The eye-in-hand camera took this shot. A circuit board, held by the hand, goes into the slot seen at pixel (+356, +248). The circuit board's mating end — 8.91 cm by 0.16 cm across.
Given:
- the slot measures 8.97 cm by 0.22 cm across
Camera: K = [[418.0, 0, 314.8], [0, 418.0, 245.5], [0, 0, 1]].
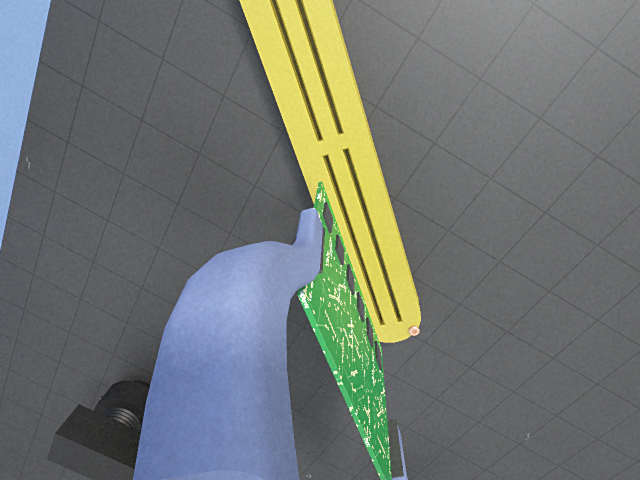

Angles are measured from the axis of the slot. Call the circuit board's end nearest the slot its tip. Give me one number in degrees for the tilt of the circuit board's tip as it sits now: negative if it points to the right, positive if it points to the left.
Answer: +3°

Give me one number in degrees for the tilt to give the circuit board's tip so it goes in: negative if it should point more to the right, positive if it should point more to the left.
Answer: -3°

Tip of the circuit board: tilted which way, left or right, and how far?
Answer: 3° to the left

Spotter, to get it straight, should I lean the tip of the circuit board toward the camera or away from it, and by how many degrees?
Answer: Away from the camera, 5°

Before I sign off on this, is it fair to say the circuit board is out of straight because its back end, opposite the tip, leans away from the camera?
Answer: Yes

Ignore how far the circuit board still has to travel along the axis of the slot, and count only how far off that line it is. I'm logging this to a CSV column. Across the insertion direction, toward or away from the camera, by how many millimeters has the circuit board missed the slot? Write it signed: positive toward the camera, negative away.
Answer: -4

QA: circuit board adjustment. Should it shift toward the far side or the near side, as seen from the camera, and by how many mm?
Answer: Near side, 4 mm

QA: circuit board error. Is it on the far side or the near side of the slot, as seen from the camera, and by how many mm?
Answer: Far side, 4 mm
